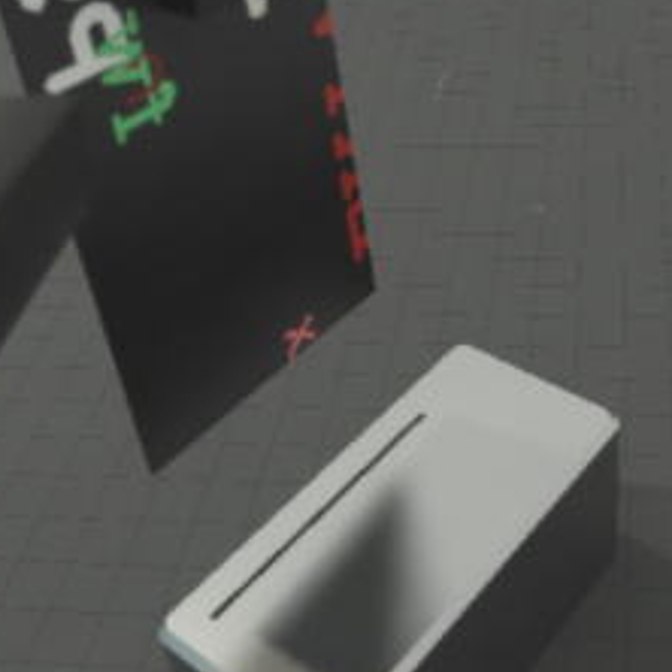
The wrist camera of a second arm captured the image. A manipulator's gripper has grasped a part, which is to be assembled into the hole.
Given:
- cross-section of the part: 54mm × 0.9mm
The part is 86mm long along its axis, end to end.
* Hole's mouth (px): x=326, y=507
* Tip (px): x=273, y=374
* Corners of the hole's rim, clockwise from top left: x=212, y=612, x=417, y=415, x=423, y=418, x=218, y=616
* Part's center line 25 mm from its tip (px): x=244, y=251
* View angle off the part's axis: 52°
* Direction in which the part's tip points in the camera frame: [0.10, 0.85, 0.51]
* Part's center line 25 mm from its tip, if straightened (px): x=247, y=257
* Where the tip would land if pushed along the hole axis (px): x=297, y=479
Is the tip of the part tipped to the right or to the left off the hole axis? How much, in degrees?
1° right
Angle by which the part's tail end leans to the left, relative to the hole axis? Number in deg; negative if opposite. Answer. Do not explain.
1
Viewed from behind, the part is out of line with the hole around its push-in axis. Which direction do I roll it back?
Clockwise
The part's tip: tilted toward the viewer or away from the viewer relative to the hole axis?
Toward
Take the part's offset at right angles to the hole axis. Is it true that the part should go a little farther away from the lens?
No
